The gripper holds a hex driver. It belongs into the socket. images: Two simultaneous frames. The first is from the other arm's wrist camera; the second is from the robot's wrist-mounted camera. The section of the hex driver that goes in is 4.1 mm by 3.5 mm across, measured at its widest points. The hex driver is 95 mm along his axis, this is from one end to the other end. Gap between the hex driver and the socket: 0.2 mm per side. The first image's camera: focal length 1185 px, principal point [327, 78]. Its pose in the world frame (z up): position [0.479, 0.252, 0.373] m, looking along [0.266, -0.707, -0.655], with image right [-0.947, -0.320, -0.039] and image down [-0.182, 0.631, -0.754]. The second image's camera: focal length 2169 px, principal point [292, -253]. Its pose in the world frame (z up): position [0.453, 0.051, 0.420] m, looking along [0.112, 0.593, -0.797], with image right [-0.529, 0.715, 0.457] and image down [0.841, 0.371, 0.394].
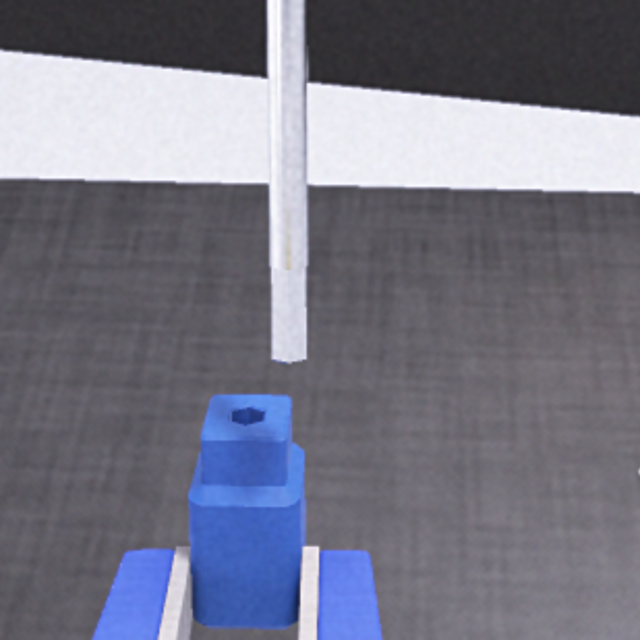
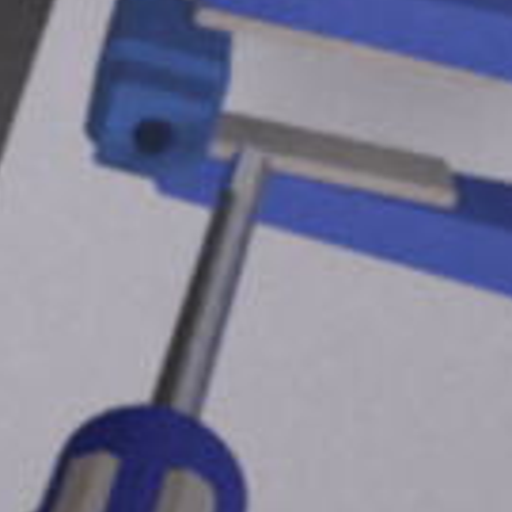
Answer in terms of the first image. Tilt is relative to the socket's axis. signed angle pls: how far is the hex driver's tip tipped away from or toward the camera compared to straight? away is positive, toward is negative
-7°

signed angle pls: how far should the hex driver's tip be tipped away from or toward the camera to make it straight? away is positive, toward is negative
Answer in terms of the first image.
+7°

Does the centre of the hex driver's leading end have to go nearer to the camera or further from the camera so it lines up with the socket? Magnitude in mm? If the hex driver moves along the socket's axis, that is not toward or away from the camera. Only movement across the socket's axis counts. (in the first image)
9.1 mm further

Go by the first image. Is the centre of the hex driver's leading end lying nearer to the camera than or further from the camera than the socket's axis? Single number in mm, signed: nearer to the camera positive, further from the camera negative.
9.1

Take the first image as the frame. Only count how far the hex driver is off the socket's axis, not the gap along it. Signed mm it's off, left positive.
-4.8 mm

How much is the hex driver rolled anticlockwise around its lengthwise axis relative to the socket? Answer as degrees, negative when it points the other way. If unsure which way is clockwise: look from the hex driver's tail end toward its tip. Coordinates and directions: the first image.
1

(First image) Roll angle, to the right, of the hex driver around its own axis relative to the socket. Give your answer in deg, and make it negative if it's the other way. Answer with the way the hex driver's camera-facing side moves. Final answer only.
1
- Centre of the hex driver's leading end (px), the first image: [290, 358]
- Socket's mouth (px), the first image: [247, 414]
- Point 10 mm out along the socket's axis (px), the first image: [245, 333]
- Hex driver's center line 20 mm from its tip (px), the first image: [288, 169]
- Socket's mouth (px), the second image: [152, 136]
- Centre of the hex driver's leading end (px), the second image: [250, 162]
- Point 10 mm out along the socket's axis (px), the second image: [146, 184]
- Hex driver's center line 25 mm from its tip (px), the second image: [210, 293]
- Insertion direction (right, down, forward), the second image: [0.00, -0.28, 0.96]
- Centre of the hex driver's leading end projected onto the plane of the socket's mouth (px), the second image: [252, 110]
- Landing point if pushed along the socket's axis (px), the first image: [291, 455]
